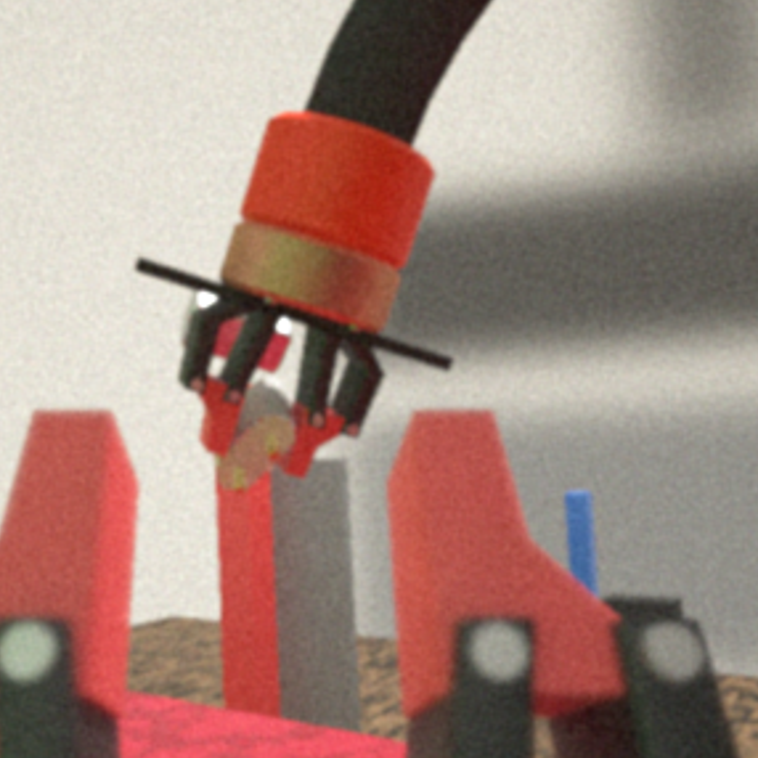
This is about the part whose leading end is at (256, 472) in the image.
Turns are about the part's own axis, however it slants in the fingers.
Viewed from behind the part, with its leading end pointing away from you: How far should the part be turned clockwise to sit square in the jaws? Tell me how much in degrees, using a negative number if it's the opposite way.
22
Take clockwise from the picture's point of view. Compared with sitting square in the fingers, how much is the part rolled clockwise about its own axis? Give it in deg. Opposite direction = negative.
22
